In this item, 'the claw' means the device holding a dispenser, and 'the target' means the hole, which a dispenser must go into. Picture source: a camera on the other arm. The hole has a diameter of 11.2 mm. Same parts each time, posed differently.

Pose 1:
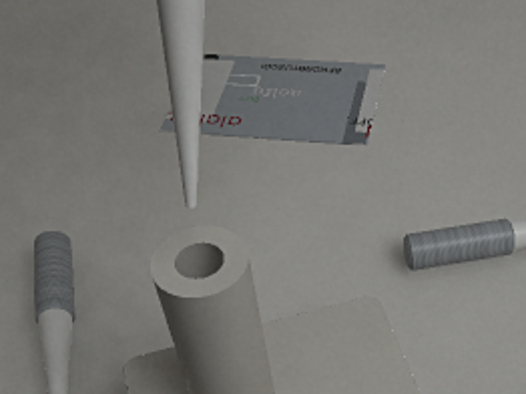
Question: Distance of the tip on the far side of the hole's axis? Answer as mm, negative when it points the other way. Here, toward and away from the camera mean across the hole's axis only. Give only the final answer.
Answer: -3.5
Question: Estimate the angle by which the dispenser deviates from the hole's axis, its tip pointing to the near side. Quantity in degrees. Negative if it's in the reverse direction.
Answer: 21
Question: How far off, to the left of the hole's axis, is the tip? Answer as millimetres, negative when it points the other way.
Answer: -1.0
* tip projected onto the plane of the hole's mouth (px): (206, 270)

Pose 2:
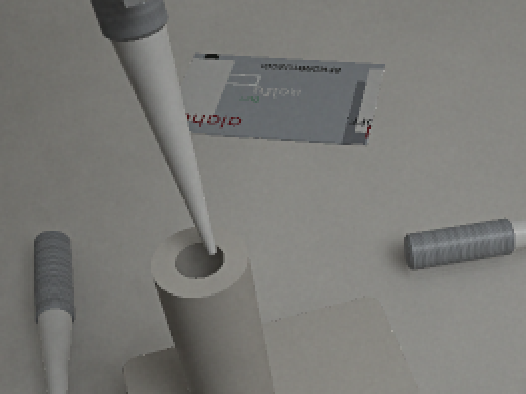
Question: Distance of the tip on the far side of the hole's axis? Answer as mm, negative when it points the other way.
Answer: 1.3
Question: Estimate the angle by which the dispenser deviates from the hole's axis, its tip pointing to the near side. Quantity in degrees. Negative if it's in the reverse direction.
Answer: 13
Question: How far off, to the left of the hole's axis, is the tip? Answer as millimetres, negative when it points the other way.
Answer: -3.1
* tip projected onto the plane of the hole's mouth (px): (212, 253)

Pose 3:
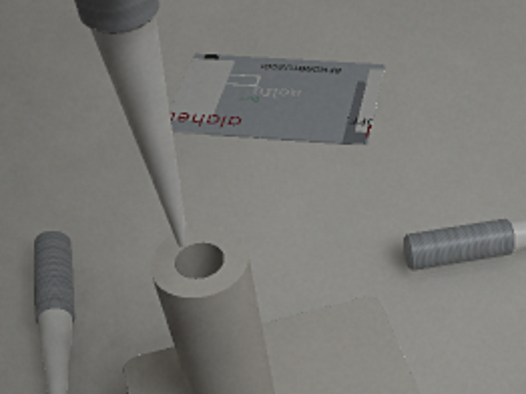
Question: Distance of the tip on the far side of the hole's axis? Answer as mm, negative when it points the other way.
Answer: -9.1
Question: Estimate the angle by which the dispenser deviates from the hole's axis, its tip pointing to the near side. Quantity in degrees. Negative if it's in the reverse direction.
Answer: 0
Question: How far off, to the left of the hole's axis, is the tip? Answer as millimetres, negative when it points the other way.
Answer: 2.5
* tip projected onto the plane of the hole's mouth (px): (196, 291)

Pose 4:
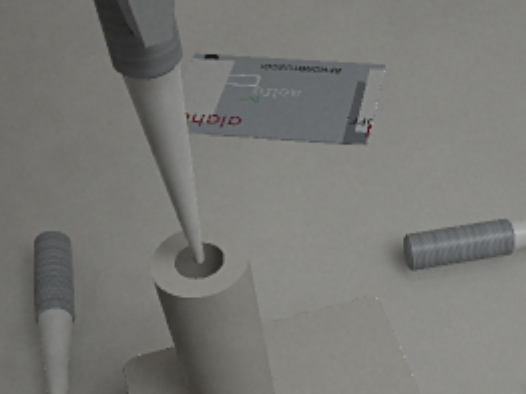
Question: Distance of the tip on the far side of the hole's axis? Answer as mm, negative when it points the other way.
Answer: 0.0
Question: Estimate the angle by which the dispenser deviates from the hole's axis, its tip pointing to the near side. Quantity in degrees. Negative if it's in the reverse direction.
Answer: 0
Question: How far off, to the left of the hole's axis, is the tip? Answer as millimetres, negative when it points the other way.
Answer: 0.0
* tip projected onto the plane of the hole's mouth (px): (199, 260)

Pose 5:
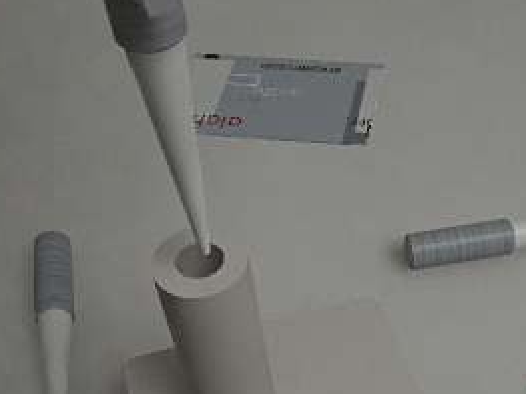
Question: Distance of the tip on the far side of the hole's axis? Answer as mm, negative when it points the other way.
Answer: -3.6
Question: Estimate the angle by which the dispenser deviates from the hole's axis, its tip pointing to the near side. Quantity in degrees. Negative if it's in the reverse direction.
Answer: 2
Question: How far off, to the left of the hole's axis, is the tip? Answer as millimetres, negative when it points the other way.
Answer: -1.7
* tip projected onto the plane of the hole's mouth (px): (209, 270)
